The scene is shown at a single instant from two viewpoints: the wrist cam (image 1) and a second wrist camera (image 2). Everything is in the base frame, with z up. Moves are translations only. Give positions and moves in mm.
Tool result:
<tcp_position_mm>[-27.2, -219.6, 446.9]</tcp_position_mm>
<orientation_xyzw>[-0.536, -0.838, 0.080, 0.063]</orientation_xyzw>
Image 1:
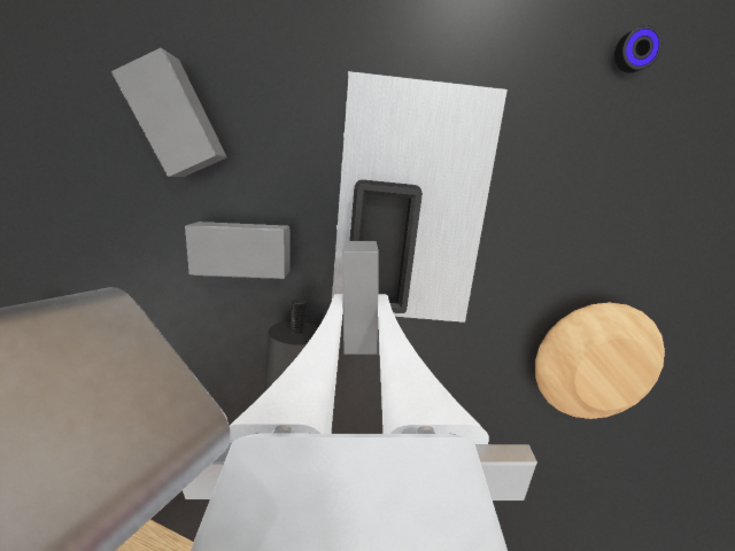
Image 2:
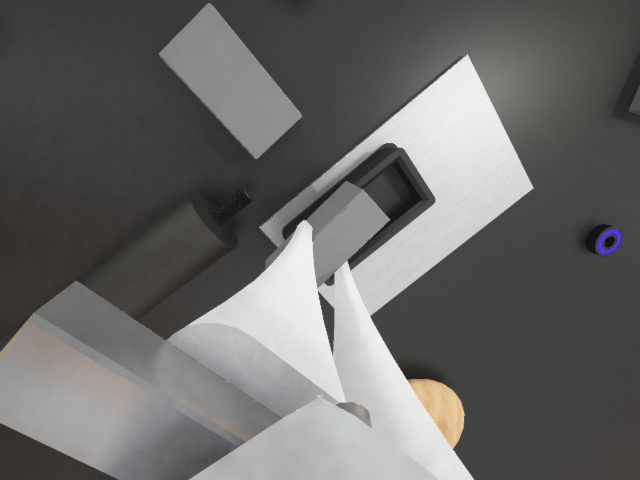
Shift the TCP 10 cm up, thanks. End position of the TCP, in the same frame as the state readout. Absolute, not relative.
[-27.2, -219.6, 546.9]

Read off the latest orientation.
[-0.536, -0.838, 0.080, 0.063]
